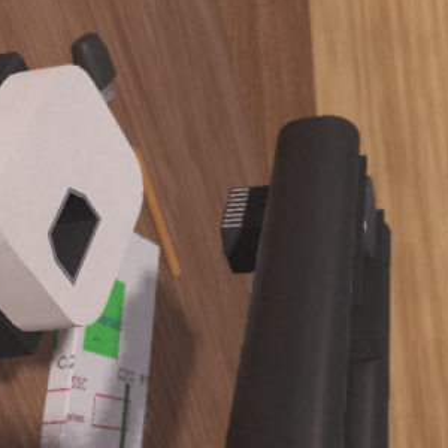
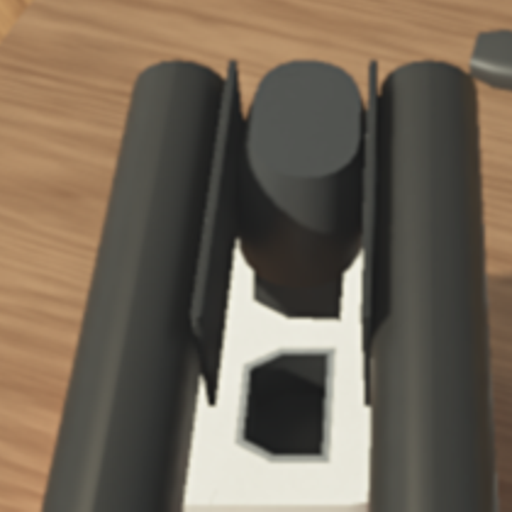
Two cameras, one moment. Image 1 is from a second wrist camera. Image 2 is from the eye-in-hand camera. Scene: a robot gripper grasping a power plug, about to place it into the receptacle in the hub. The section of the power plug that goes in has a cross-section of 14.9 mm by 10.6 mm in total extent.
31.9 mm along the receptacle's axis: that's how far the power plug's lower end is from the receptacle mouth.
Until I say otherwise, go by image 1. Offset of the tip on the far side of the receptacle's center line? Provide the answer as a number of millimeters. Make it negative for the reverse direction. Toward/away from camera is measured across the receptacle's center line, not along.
2.6
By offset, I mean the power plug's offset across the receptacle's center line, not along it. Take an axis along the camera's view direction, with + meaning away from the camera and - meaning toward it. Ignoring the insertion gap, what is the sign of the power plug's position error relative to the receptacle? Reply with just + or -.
+
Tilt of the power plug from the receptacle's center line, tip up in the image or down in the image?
up
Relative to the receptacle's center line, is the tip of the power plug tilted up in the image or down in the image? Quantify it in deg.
2.8° up
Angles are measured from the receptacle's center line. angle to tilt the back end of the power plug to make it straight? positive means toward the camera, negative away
+3.7°
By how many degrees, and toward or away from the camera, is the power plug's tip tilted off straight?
3.7 degrees, toward the camera.
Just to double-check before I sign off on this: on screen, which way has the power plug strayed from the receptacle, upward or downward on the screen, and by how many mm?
Downward, 2.7 mm
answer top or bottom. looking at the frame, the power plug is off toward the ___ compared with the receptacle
bottom
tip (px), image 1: (231, 226)
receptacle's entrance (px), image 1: (73, 230)
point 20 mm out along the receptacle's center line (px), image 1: (167, 219)
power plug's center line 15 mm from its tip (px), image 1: (307, 221)
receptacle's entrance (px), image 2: (285, 403)
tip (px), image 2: (300, 267)
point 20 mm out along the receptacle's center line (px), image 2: (276, 320)
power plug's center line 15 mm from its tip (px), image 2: (303, 189)
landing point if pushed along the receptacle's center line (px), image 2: (313, 405)
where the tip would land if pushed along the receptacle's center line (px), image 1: (81, 243)
